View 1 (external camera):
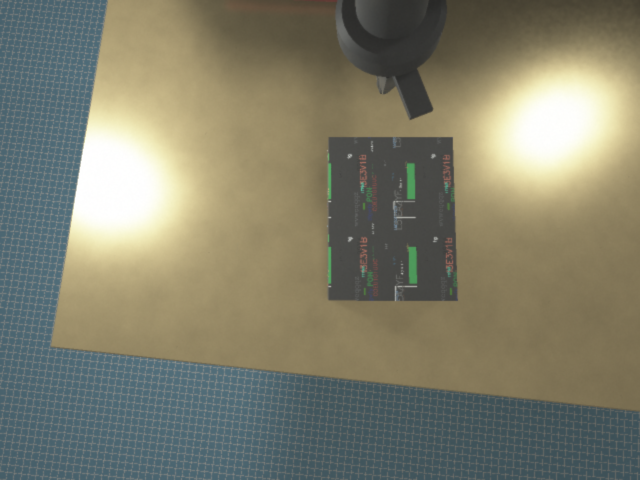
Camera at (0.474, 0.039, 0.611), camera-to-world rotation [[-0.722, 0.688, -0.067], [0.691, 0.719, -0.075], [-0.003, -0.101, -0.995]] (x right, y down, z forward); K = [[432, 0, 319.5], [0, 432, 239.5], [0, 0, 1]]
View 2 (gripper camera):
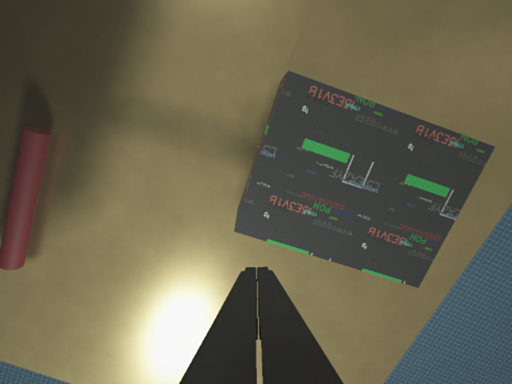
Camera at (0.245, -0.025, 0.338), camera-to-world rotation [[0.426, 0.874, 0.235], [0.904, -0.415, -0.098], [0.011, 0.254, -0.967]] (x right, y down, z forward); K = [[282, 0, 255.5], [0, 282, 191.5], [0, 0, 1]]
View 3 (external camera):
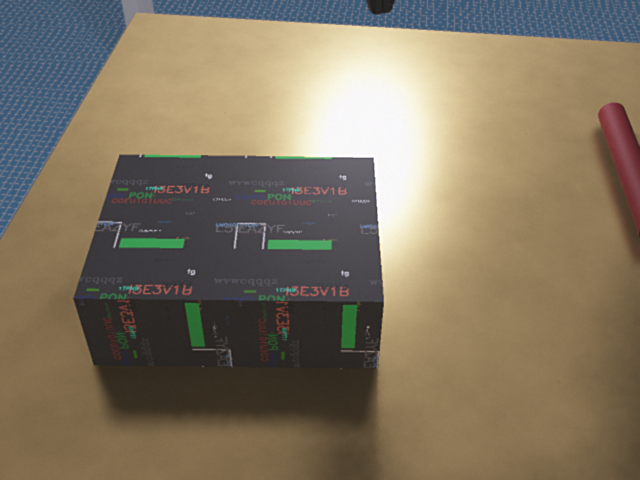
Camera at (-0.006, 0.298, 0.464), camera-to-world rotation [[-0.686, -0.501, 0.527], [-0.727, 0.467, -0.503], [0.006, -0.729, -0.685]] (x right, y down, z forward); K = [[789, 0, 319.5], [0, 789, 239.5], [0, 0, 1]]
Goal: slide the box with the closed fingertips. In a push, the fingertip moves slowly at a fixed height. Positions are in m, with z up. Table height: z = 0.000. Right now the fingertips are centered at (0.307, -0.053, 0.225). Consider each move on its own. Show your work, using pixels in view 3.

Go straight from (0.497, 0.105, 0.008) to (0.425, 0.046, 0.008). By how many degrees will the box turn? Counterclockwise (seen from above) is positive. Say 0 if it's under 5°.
Center of mass: (241, 255)
Path: (77, 228) to (183, 238)
Looking along the push, its line passes 0.042 m left of the center of mass.
Pushing on the left turns it clockwise.
Answer: -15

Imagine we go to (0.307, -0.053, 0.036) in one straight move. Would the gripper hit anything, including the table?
Path of the gripper's tip: (380, 11) to (366, 229)
Height above the table: 0.225 m to 0.036 m
After 0.152 m, a finger hits the box at (366, 191).
Answer: Yes
